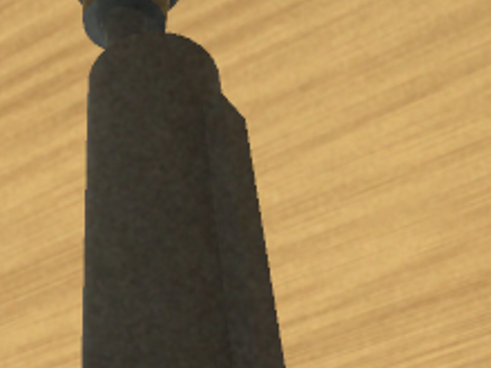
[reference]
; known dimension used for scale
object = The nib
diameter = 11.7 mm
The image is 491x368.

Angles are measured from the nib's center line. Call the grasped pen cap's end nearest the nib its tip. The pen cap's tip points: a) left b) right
a
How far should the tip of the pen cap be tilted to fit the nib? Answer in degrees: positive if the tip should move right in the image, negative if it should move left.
+3°
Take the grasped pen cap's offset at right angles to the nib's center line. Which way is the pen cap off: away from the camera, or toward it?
away
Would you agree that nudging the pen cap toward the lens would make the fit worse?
No
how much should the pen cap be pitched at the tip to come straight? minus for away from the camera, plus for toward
+7°
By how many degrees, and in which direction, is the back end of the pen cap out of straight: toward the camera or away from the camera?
7°, toward the camera
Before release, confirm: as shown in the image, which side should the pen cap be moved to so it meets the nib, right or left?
Left
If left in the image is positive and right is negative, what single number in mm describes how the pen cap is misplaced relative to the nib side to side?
-4.0 mm
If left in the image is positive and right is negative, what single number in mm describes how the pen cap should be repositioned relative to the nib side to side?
+4.0 mm
